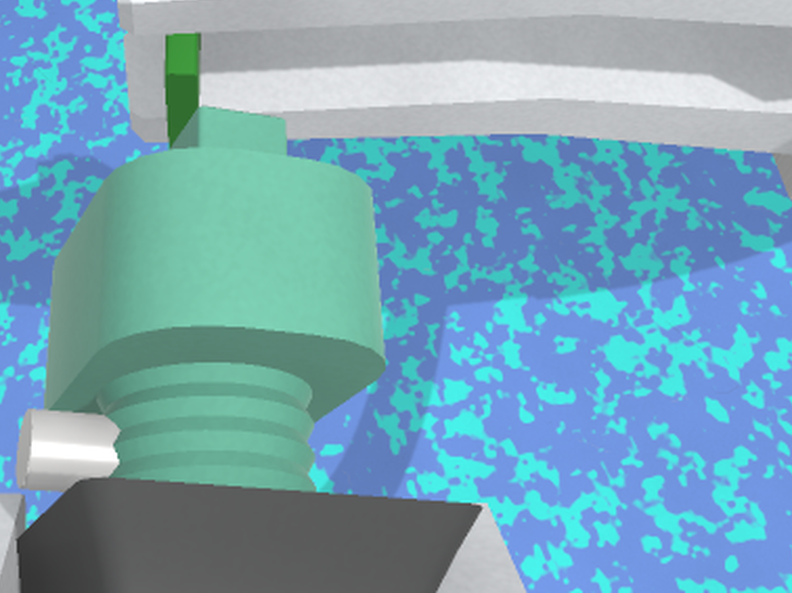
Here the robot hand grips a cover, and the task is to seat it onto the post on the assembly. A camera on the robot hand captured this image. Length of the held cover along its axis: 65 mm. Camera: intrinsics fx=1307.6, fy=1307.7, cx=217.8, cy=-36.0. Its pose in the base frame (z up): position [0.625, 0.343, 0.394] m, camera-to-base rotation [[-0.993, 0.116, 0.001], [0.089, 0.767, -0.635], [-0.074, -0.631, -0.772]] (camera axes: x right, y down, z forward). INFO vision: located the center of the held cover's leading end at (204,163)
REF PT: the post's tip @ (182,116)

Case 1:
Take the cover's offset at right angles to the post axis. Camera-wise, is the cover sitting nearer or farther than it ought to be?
nearer

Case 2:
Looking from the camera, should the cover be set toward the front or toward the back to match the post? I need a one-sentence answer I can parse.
It should be set toward the back.

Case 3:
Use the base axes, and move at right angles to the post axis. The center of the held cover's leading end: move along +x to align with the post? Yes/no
Yes

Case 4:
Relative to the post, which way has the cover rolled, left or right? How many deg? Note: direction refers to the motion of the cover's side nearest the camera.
Right, 18.4°

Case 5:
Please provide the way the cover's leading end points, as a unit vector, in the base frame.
[-0.09, -0.99, 0.09]

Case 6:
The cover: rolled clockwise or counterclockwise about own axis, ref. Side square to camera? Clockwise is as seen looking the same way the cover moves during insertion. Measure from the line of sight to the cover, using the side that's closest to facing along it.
Clockwise

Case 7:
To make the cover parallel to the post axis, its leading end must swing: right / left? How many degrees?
Right, 1.0°

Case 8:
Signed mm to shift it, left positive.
3 mm

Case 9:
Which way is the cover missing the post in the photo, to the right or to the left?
It's missing it to the right.

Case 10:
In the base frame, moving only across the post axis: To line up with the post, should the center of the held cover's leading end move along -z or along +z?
-z

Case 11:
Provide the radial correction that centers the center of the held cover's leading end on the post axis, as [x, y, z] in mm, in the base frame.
[2.9, -0.7, -3.7]

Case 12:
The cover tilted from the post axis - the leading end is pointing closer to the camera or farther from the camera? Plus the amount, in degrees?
Farther, 0.2°

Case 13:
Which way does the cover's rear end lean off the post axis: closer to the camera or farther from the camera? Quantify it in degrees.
Closer, 0.2°
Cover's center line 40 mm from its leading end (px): (204,564)
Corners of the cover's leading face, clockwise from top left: (199,103), (287,117), (208,214), (130,203)
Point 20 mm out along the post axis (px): (176,285)
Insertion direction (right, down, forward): [0.01, -0.83, 0.56]
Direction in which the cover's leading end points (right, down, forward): [-0.01, -0.83, 0.56]
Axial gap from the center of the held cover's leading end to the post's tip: 8 mm
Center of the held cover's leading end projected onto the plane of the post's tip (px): (205,100)
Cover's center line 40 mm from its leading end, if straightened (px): (196,564)
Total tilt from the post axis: 1.0°
